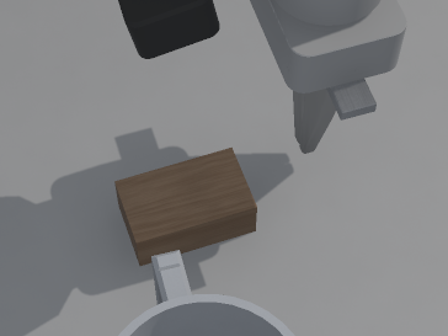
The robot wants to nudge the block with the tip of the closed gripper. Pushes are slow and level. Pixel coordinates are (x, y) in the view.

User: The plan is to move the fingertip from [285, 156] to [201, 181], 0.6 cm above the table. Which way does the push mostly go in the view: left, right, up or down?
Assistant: left

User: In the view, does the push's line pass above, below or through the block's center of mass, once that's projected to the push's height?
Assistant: Above it

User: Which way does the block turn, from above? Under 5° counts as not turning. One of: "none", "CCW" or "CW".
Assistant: CCW
